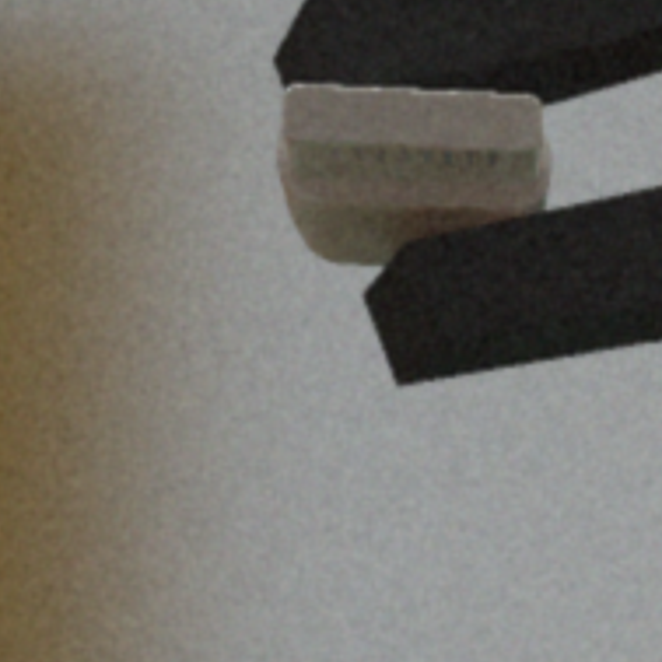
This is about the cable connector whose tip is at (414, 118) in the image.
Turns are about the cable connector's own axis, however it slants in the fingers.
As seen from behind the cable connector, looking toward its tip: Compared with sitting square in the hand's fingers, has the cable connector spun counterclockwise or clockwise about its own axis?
Counterclockwise
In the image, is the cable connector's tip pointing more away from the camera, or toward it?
Toward
